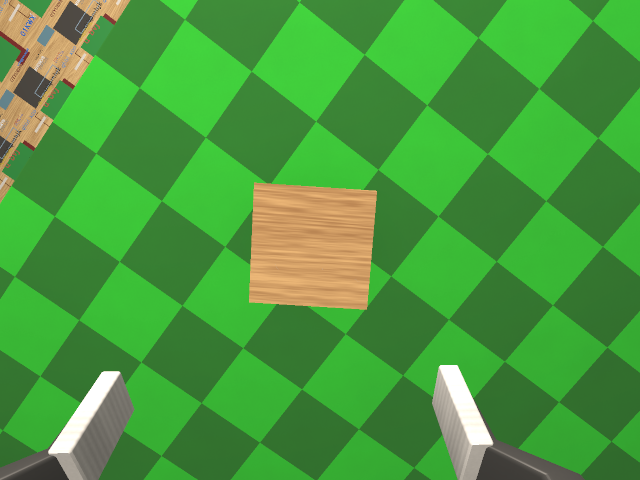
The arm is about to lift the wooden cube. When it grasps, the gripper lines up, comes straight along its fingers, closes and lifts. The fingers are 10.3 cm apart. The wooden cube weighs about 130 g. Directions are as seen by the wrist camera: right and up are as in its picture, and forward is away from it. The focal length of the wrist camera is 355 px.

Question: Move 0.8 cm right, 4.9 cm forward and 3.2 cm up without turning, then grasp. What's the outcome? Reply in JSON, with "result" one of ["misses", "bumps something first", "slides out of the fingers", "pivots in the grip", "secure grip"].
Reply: {"result": "misses"}

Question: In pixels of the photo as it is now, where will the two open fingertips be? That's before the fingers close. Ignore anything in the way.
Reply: (201, 278) and (418, 274)

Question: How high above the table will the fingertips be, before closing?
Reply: 6.8 cm
